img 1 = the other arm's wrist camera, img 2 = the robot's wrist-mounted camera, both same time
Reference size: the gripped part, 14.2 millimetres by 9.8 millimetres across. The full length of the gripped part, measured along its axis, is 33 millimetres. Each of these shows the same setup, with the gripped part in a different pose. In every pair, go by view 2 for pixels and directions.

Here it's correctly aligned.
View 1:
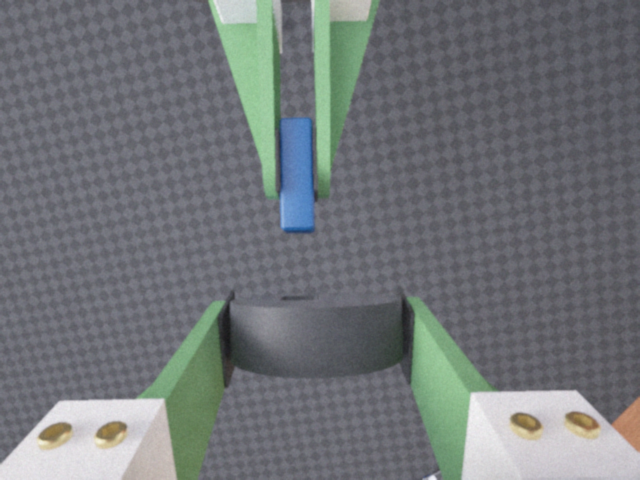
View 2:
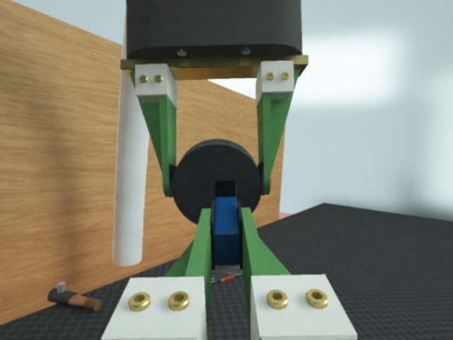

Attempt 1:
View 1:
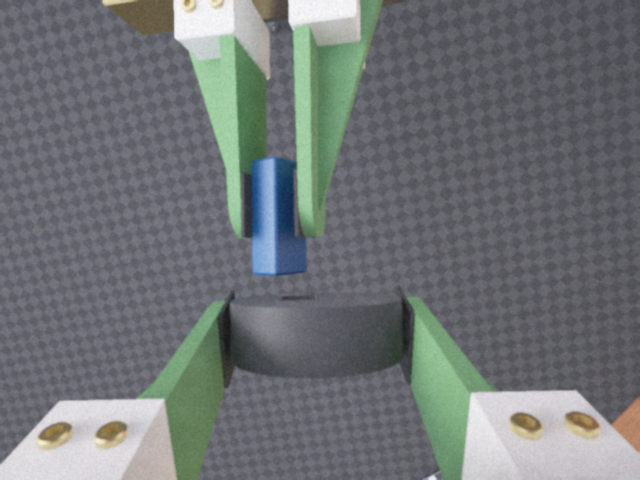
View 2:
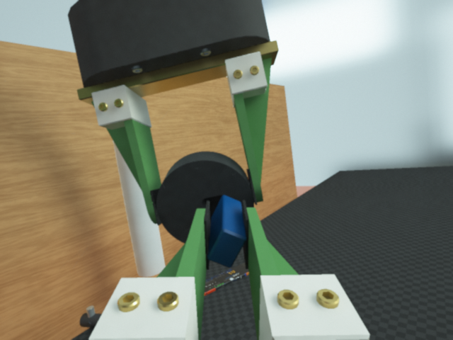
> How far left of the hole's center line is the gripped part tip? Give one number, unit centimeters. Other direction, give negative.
-0.48

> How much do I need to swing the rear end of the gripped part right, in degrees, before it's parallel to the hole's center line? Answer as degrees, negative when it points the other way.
1

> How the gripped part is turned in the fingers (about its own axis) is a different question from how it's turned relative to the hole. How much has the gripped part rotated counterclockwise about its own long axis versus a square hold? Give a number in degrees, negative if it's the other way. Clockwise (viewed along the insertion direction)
-26

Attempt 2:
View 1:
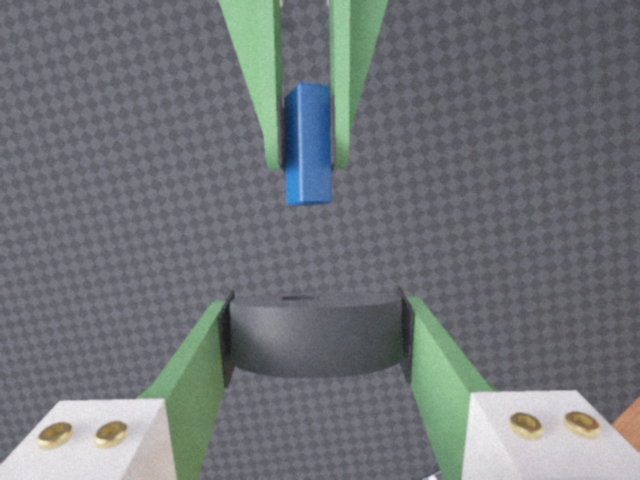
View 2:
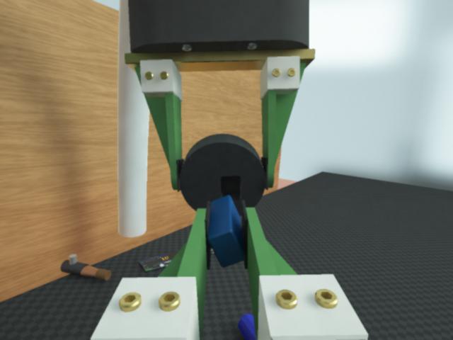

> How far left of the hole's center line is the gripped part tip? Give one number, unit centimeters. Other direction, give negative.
0.31

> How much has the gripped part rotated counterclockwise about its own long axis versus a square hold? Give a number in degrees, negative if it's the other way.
22
